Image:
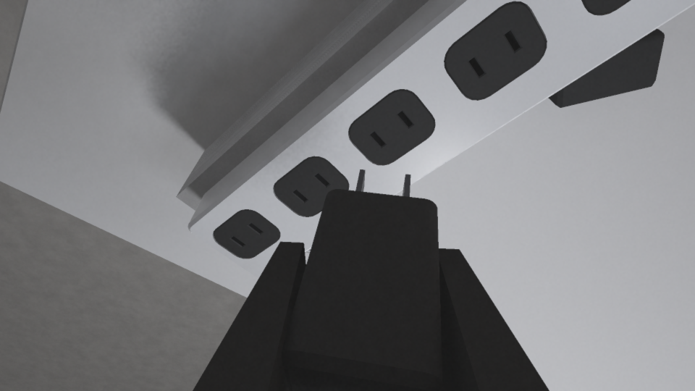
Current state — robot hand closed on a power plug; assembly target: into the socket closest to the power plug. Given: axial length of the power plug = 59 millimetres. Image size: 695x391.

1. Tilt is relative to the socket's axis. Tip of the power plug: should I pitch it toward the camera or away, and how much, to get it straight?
Away, 4°

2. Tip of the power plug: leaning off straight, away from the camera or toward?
Toward

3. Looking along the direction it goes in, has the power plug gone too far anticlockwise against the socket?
No

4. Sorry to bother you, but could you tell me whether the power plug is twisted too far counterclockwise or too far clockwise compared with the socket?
Clockwise

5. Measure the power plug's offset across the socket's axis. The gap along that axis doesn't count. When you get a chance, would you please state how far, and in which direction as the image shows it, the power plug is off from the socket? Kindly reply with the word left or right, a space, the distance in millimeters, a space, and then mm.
left 4.4 mm

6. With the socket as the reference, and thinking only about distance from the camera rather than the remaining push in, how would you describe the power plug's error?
Closer to the camera than the target

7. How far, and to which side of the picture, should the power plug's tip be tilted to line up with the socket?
9° to the left
